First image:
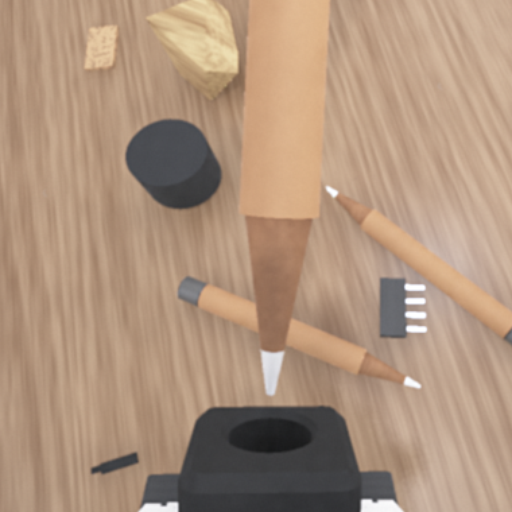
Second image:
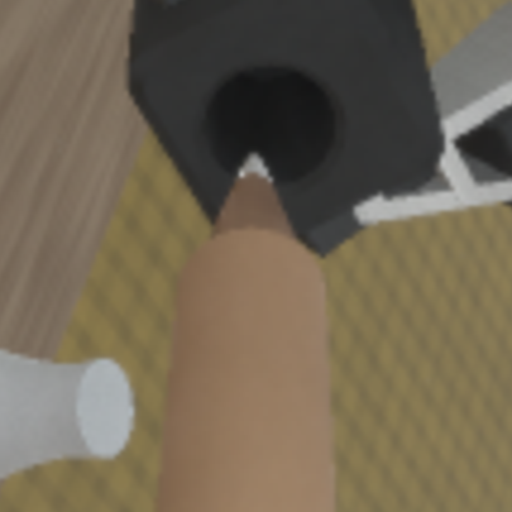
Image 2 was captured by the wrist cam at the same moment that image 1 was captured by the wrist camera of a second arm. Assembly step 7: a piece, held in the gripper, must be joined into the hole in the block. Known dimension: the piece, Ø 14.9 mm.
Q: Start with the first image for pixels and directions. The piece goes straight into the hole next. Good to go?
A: No. Swing the piece's rear end 2° left, pivoting on its leading end. Shift the piece 2.2 mm closer to the camera. Then push it straight in.
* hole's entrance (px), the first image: (270, 429)
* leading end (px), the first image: (270, 393)
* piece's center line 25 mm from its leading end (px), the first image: (276, 260)
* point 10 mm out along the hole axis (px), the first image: (270, 375)
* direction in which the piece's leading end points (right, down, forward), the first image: [-0.05, 1.00, 0.01]
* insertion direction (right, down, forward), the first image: [-0.01, 1.00, 0.02]
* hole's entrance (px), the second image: (270, 130)
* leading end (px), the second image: (254, 160)
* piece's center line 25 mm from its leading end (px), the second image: (251, 257)
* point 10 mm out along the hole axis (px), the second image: (272, 168)
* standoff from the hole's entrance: 5.8 mm
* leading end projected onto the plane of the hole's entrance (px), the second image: (253, 139)
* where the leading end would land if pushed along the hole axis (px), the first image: (270, 424)
